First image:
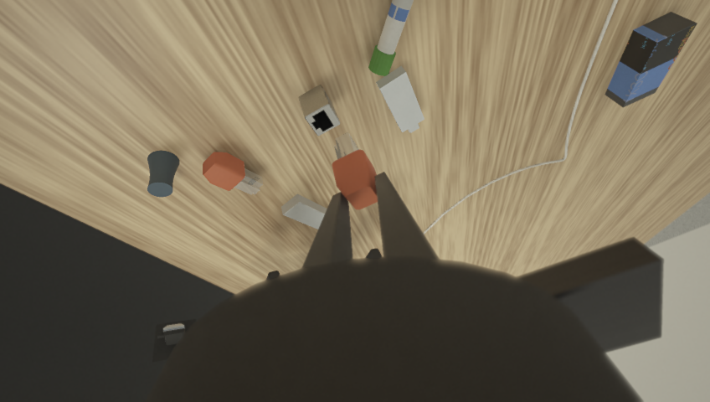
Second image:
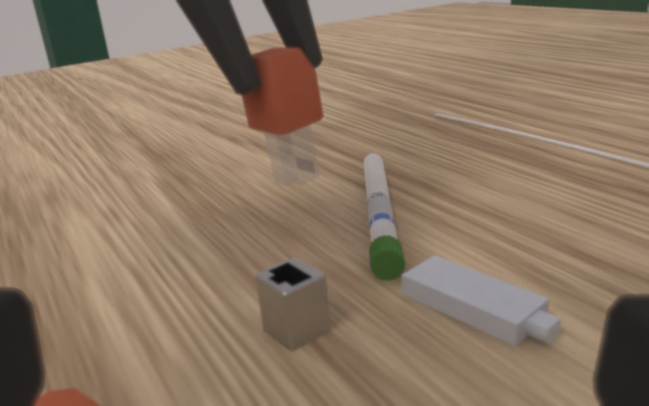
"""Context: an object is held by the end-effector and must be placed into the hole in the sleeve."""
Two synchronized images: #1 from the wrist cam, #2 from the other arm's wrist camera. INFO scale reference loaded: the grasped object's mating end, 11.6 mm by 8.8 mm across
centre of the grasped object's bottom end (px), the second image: [297, 177]
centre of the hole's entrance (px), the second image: [290, 274]
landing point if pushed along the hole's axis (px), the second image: [305, 261]
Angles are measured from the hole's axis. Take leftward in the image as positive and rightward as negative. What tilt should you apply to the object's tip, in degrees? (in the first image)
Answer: 5°
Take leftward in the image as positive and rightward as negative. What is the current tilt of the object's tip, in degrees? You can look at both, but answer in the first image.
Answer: -5°
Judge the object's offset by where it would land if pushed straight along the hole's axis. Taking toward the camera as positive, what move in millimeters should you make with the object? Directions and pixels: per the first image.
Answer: -3.6 mm
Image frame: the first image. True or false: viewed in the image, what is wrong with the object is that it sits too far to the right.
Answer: True
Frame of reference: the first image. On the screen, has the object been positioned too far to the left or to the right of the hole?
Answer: It has been positioned too far to the right.
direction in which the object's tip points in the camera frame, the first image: [-0.20, -0.77, 0.61]
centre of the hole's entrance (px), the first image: [323, 121]
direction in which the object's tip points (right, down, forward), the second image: [0.17, 0.89, 0.41]
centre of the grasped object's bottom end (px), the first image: [347, 143]
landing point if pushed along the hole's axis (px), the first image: [333, 110]
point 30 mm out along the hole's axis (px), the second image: [278, 170]
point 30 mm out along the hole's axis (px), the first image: [338, 160]
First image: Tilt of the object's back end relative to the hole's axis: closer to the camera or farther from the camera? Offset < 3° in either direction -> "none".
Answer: none
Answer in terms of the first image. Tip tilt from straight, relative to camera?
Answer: 2° away from the camera.
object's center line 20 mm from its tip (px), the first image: [356, 175]
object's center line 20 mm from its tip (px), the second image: [282, 104]
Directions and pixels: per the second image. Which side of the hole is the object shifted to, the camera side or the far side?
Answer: The far side, 6.0 mm.
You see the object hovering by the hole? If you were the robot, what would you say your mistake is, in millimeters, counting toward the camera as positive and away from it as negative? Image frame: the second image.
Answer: -6.0 mm
